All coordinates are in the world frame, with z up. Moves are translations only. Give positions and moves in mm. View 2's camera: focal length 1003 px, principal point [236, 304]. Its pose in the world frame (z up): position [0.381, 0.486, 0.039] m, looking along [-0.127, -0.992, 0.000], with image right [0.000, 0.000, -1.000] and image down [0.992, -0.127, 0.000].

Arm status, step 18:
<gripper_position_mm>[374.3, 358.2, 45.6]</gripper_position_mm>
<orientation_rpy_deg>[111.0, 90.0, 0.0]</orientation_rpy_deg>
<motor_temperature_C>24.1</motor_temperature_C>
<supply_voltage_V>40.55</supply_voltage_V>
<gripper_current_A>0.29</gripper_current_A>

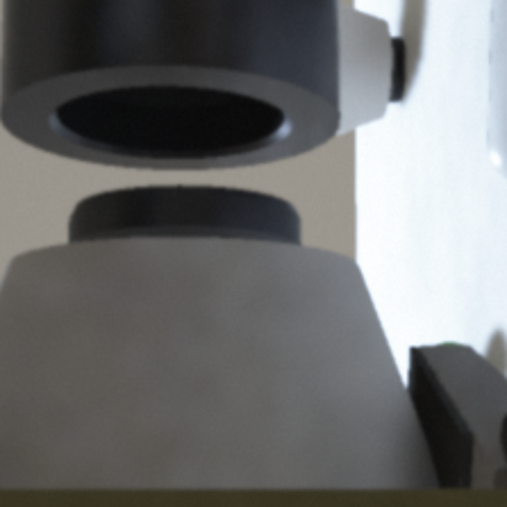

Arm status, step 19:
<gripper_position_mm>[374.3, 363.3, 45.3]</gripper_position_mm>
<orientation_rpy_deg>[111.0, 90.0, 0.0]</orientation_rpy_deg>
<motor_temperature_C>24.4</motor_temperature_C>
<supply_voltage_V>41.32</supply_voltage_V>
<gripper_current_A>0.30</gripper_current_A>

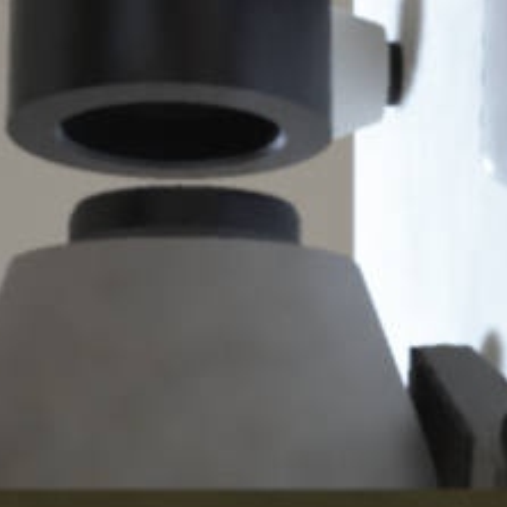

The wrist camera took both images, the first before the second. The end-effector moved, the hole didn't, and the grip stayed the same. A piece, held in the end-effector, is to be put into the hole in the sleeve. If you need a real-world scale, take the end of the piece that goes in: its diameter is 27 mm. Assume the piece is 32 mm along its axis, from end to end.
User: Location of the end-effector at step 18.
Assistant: [374.3, 358.2, 45.6]
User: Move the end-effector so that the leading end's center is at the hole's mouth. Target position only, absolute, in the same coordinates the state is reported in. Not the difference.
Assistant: [362.8, 354.2, 47.7]
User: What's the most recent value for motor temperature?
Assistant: 24.4 C
